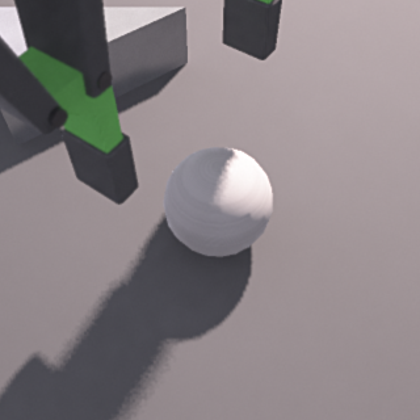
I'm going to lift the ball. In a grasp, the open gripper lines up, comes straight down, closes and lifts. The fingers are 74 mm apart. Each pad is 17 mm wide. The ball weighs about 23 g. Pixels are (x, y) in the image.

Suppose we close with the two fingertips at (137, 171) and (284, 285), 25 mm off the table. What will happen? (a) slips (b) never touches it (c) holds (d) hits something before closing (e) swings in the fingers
c
